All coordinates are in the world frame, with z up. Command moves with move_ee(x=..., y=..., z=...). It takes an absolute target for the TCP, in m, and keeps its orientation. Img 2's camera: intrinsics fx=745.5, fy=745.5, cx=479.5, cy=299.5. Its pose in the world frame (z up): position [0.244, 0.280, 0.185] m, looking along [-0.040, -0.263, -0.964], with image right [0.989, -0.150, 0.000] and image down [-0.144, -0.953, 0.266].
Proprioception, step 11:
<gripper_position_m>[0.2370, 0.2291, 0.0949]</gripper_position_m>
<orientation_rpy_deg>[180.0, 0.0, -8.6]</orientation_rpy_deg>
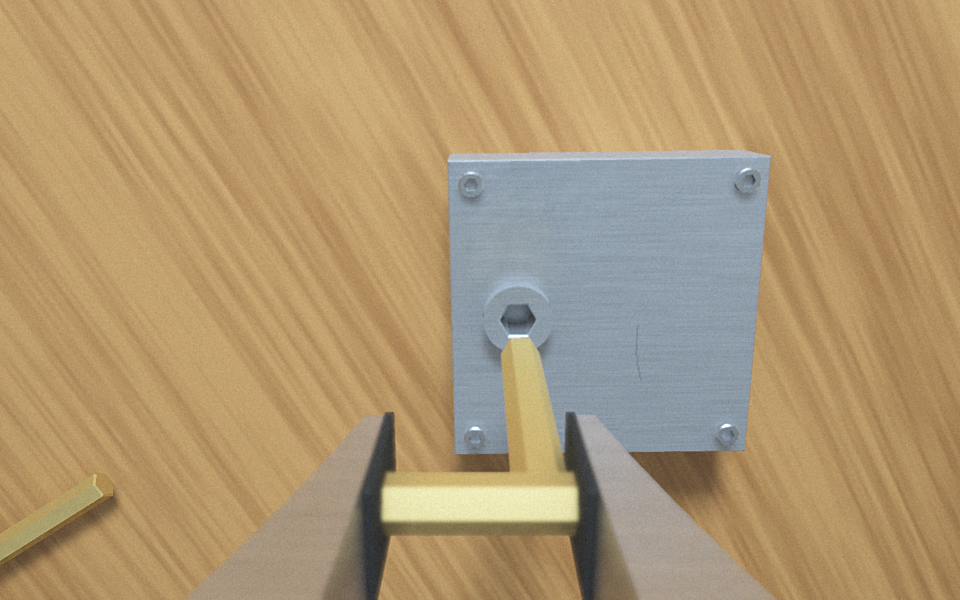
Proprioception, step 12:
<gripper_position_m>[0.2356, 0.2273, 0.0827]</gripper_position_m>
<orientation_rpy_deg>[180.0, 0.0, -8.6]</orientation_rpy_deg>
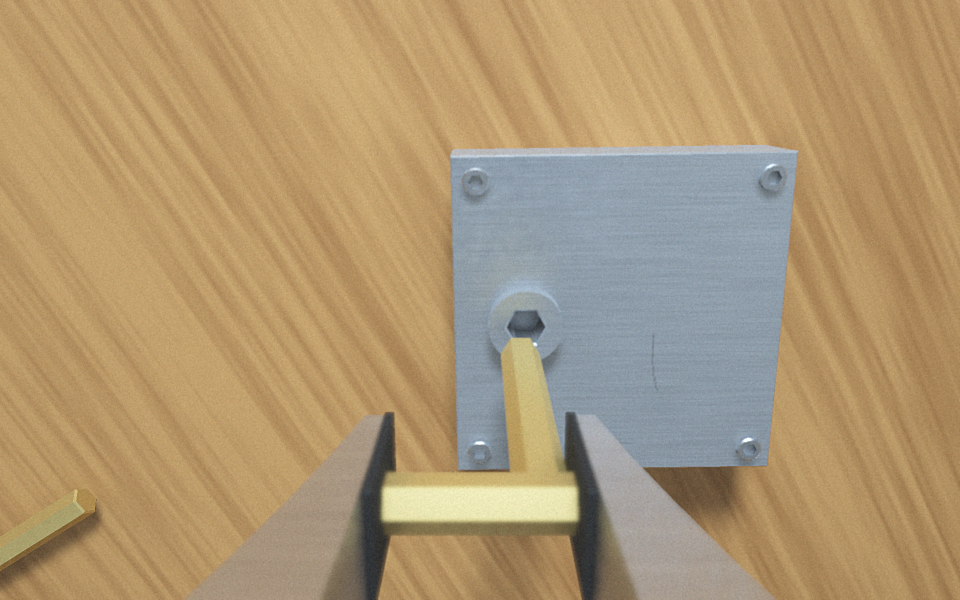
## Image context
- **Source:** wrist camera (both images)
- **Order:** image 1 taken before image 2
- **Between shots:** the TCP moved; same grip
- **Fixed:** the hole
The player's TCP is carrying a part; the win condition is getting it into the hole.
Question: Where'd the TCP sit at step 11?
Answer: [0.2370, 0.2291, 0.0949]

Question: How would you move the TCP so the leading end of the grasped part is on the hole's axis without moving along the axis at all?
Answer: move_ee(x=0.2378, y=0.2299, z=0.0827)
